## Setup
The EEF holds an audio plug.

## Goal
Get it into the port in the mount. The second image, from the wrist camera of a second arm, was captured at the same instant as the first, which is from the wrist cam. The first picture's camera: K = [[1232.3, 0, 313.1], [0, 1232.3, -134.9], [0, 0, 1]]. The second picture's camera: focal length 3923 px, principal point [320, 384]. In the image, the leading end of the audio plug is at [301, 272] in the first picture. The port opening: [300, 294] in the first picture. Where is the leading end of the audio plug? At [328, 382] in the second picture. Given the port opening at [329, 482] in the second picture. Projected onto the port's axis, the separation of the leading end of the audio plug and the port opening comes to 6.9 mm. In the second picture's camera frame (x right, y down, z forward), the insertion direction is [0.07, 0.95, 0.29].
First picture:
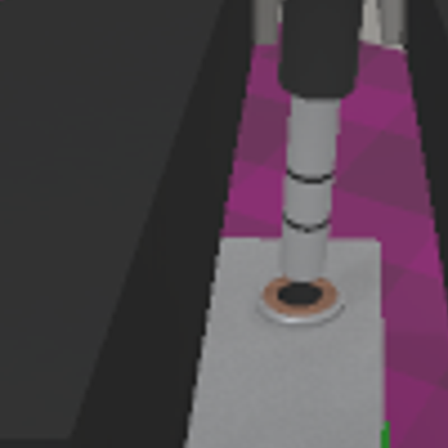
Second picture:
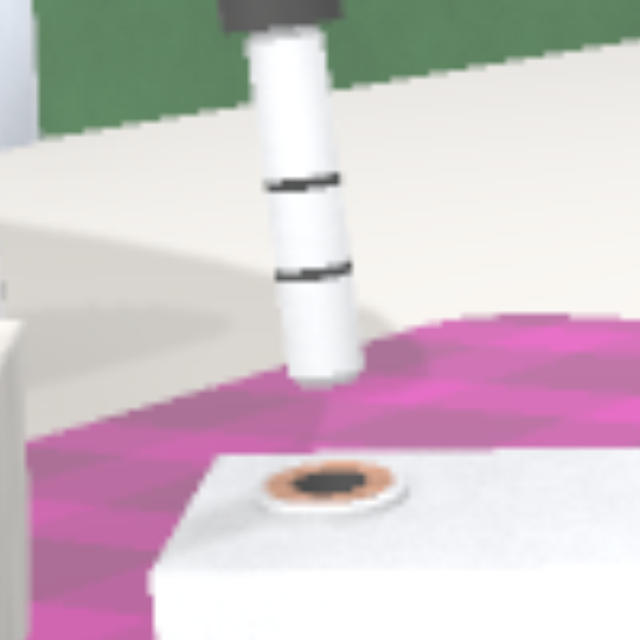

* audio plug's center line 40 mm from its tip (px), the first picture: [322, 11]
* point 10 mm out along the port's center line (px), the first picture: [299, 230]
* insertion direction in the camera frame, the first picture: [0.00, 0.98, 0.22]
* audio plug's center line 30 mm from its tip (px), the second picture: [282, 24]
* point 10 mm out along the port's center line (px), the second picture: [321, 366]
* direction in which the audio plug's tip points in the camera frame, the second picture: [0.12, 0.98, 0.16]
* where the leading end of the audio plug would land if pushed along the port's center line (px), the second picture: [333, 460]
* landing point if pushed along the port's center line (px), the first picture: [301, 317]

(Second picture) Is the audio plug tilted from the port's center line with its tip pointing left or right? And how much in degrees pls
right, 3.1°

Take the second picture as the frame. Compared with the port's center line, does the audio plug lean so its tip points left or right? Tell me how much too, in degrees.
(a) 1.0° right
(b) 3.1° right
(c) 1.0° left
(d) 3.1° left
b

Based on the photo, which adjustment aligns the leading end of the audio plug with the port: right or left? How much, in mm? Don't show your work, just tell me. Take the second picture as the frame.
0 mm

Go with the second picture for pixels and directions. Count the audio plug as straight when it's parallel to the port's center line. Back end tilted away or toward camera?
away

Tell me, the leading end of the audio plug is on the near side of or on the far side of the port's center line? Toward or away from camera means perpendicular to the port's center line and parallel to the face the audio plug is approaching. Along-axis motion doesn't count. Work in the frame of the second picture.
far side

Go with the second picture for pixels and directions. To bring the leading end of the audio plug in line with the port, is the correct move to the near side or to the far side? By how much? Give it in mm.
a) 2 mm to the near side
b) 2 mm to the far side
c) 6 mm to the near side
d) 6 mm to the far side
c

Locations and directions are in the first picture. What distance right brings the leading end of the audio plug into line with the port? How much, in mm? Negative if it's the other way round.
0

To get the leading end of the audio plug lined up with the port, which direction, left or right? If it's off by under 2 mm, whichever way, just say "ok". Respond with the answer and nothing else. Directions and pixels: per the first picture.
ok
